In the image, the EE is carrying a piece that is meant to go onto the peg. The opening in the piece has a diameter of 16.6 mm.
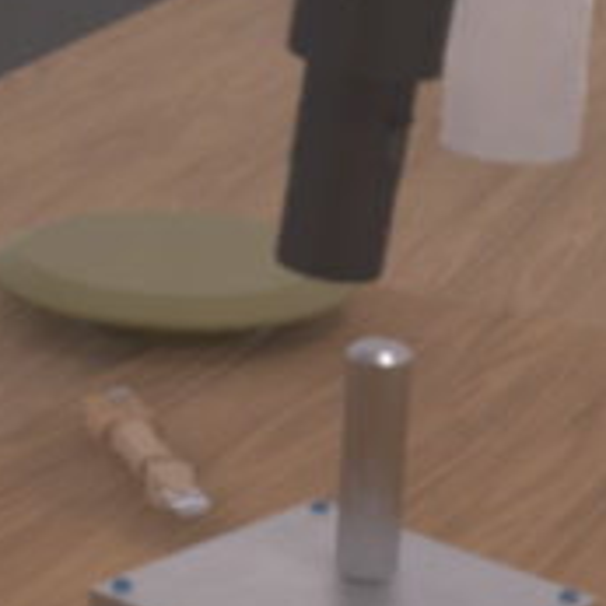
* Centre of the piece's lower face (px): (328, 265)
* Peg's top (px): (380, 346)
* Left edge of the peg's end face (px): (355, 344)
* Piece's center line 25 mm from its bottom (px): (345, 166)
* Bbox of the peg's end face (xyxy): [355, 338, 405, 354]
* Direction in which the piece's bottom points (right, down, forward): [-0.20, 0.92, 0.35]
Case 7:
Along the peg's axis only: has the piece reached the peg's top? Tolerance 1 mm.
No
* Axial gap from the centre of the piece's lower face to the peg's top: 18.6 mm
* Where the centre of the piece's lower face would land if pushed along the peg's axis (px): (324, 339)
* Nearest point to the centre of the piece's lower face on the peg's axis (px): (384, 272)
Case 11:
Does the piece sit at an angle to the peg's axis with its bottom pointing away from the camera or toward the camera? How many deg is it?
Away, 1°
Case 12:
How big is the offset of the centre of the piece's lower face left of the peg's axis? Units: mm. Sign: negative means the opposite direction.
13.5
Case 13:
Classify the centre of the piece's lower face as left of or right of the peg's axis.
Left
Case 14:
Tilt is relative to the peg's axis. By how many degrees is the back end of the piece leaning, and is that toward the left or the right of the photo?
7°, toward the right.
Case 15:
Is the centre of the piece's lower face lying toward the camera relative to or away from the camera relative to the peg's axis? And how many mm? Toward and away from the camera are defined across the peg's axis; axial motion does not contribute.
Hard to tell from this view: somewhere between 5.0 mm toward and 6.0 mm away. I'd look again from closer, or from another side.
